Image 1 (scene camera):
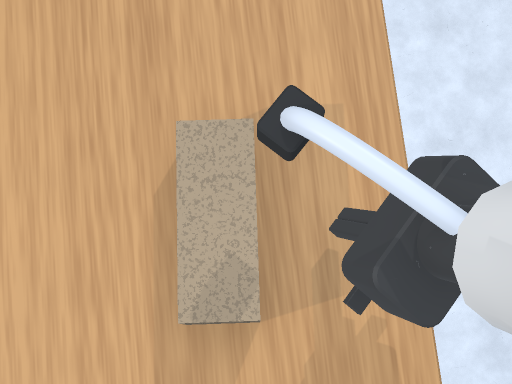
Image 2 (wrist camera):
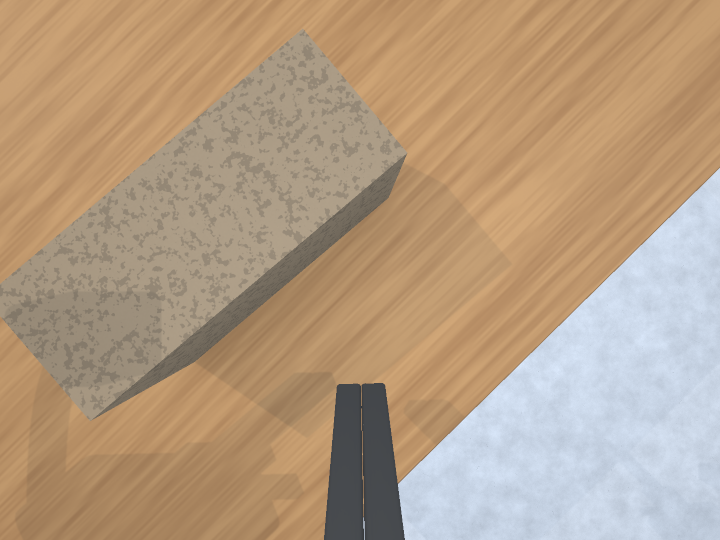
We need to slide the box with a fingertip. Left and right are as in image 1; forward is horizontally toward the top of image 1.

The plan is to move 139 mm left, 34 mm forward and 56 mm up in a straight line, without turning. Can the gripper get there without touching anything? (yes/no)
no
